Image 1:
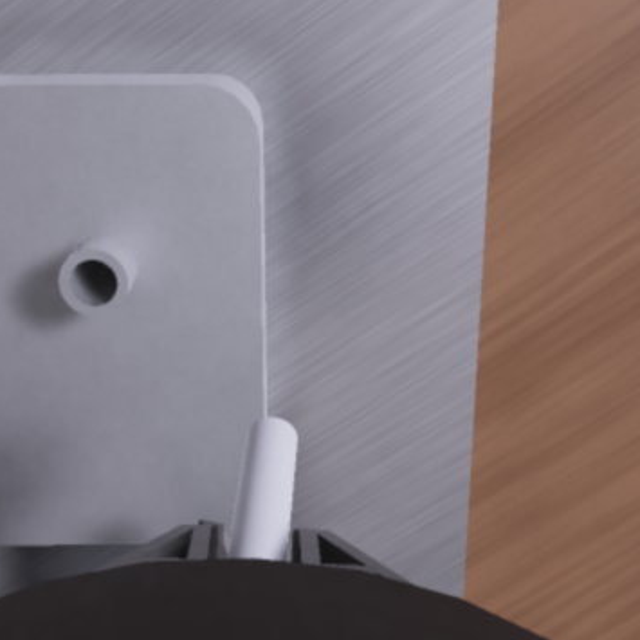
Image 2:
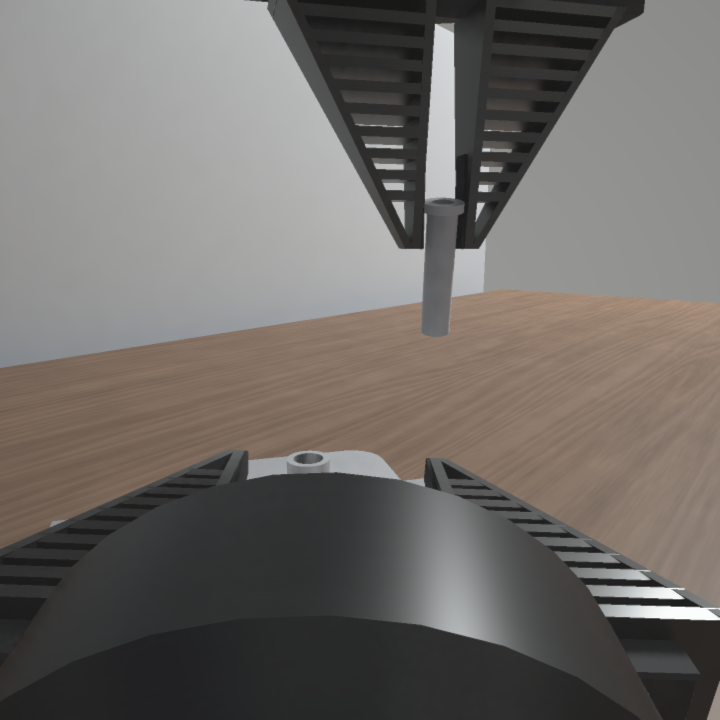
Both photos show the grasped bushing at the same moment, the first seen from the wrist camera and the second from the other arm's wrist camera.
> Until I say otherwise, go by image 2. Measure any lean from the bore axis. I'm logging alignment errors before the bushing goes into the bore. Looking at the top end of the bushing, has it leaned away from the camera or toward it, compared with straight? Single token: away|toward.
toward
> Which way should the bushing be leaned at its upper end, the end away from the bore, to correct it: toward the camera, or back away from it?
Back away from it
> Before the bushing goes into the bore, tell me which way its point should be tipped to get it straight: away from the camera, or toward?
Toward
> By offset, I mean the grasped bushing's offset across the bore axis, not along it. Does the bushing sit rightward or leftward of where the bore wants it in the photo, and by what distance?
Rightward, 32 mm
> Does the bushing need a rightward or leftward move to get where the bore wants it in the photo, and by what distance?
Leftward, 32 mm
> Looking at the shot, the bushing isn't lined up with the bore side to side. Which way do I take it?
Left
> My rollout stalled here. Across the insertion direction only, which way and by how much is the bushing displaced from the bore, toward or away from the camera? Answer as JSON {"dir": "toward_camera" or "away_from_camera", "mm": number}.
{"dir": "toward_camera", "mm": 4}
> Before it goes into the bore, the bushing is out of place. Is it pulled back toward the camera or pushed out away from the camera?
Pulled back
